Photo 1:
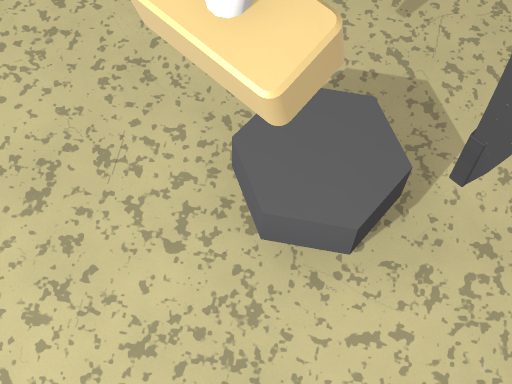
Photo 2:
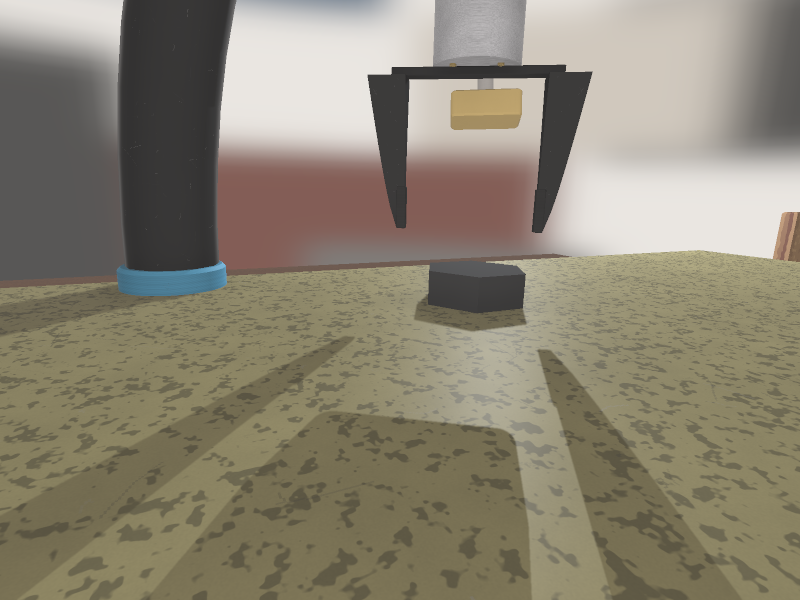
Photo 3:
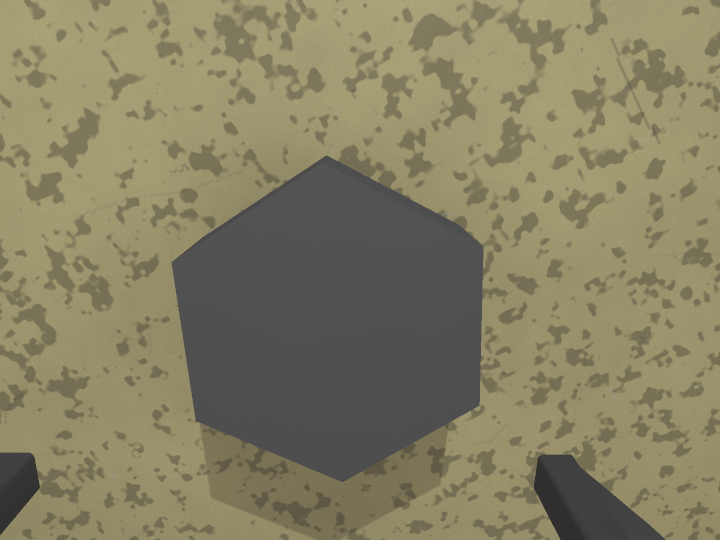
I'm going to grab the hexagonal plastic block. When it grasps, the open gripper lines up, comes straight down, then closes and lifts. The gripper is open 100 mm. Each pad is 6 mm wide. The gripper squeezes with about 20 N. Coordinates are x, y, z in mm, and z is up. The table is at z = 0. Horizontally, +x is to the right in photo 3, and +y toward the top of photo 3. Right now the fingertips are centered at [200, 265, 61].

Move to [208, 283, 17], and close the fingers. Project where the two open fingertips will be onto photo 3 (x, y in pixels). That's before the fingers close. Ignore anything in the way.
[150, 310] and [513, 314]

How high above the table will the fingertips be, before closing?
17 mm

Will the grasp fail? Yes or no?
No
